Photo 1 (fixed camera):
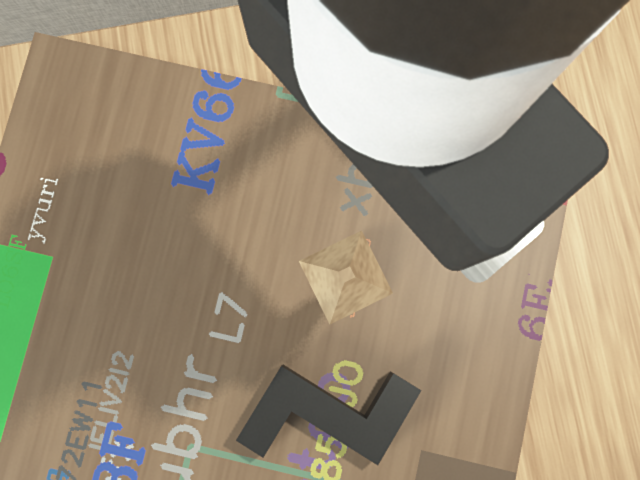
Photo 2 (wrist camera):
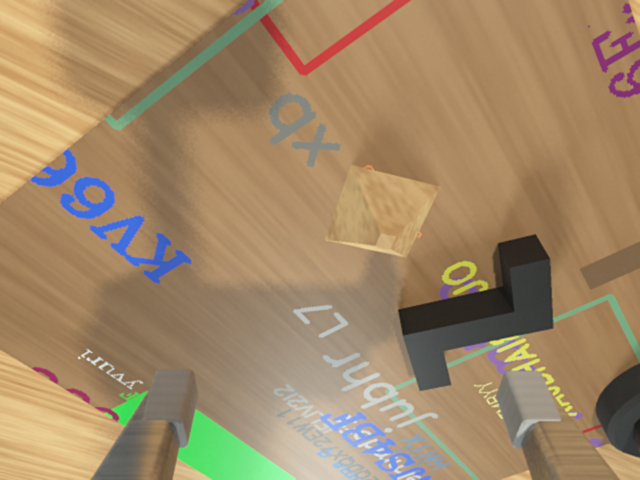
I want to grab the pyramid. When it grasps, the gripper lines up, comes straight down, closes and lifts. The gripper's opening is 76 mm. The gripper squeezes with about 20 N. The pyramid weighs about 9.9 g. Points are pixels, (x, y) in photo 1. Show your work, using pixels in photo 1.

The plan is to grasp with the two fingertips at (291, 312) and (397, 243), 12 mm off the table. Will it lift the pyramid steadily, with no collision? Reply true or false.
Way in: clear.
The fingers overlap it by 10 mm from their tips.
They meet a corner or a slope.
That's too steep for friction to hold.
Answer: false
